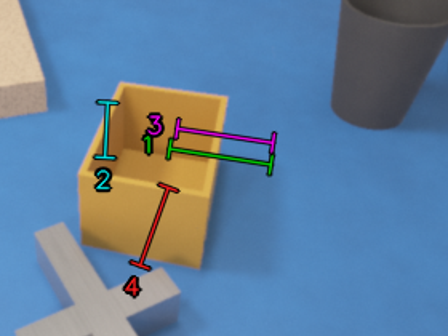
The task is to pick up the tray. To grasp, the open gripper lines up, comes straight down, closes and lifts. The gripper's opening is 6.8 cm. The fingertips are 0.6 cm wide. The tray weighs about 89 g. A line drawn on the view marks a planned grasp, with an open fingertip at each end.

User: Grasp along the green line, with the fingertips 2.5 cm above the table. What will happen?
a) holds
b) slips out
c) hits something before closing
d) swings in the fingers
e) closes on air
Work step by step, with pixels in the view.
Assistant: Open fingertips: (169, 148) and (270, 164)
Way in: clear.
The fingers overlap it by 3.4 cm from their tips.
Width at the pads: 0.3 cm
Once gripped, the pads press on it head-on.
Weight: about 89 g
Center of mass: (156, 174), 4.5 cm horizontally from the middle of where it's gripped
The pads can hold that.
Answer: a
